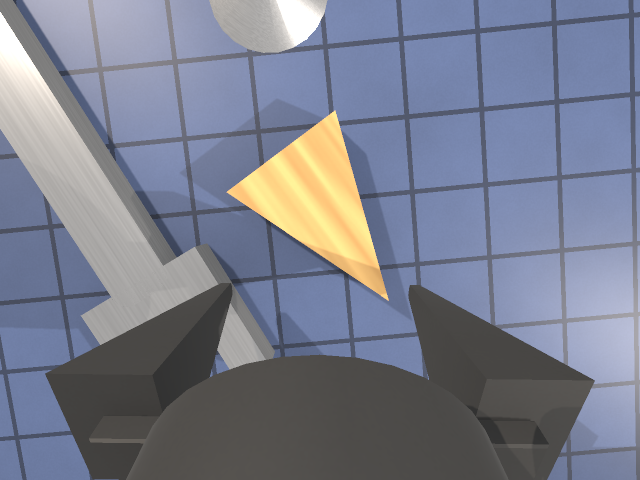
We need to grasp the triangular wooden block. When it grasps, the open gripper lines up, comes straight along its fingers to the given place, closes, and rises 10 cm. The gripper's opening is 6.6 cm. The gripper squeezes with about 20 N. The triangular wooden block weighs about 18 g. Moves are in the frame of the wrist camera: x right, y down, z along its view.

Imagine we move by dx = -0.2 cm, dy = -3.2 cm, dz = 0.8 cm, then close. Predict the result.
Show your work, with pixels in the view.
Open fingertips: (232, 204) and (399, 206)
Their height above the table: 1.1 cm
Way in: clear.
The fingers overlap it by 0.8 cm from their tips.
Width at the pads: 3.5 cm
Once gripped, the pads press on it about 20° from head-on.
Weight: about 18 g
Center of mass: (317, 203)
The pads can hold that.
Answer: It's held firmly, and lifts cleanly.

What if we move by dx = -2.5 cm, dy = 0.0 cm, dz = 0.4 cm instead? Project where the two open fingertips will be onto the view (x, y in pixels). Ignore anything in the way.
(168, 286) and (340, 288)

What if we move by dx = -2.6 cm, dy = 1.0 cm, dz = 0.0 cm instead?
(162, 314) and (338, 316)

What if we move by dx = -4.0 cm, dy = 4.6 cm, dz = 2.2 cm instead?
(153, 385) and (303, 387)
